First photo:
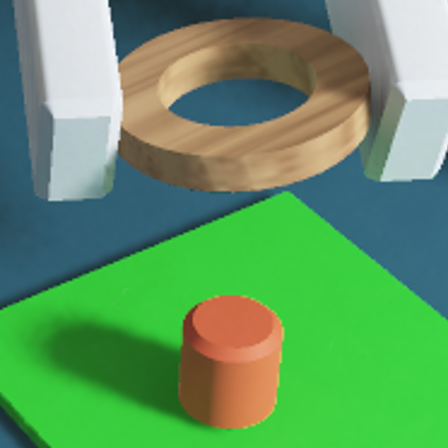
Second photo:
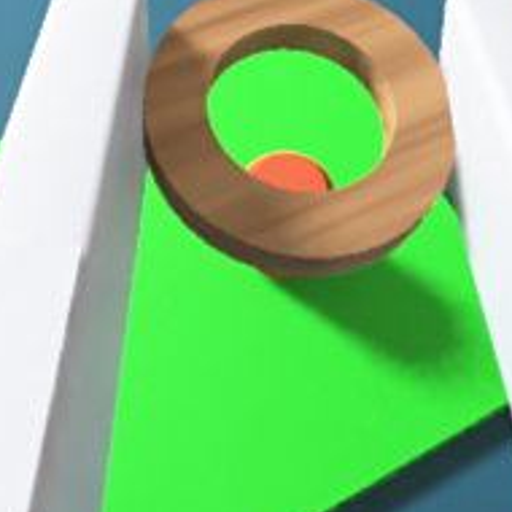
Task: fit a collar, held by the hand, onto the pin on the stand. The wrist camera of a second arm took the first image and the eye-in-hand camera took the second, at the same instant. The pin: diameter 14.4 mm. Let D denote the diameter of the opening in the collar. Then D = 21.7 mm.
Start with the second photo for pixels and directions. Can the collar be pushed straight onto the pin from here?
No. Swing the collar's back end 7.2 deg to the left and 3.0 deg away from the viewer, pivoting on its bottom. Shift the collar 8 mm away from the viewer. Then slide it straight on.
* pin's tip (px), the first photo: (233, 321)
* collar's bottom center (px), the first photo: (239, 119)
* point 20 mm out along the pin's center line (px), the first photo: (242, 209)
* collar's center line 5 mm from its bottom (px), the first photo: (237, 88)
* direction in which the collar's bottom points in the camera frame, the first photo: [0.10, 0.83, 0.55]
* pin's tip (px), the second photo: (286, 189)
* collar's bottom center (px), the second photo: (293, 127)
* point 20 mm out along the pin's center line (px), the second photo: (292, 113)
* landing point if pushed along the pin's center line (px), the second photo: (285, 242)
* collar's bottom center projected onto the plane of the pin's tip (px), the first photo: (226, 284)
